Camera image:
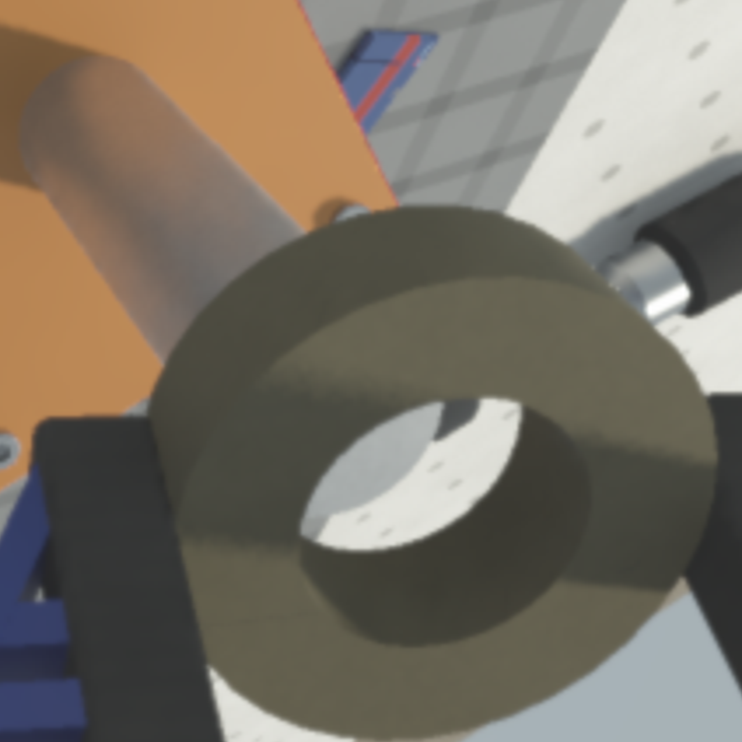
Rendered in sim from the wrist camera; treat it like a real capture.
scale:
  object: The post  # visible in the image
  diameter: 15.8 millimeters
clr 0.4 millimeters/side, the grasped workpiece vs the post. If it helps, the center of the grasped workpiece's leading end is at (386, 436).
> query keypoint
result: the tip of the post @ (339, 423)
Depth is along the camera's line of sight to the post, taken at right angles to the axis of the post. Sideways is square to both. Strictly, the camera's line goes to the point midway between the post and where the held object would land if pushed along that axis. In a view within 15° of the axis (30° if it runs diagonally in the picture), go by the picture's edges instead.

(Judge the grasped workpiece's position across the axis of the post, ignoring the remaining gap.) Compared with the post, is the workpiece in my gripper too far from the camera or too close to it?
It's too close to the camera.
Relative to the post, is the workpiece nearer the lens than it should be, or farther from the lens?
Nearer
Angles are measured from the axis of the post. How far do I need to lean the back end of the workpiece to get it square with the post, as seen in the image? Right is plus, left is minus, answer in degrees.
5°
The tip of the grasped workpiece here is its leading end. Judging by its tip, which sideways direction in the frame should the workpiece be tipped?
Left
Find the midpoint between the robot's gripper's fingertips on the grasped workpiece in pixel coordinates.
(397, 440)
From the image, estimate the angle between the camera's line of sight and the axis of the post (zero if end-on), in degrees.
40
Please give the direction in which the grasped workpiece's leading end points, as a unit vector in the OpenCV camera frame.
[-0.11, -0.48, 0.87]
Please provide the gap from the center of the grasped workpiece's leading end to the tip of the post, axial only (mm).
13.5
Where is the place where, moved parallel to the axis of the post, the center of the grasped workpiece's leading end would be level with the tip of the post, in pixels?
(299, 337)
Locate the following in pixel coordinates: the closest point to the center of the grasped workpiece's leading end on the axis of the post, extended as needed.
(427, 528)
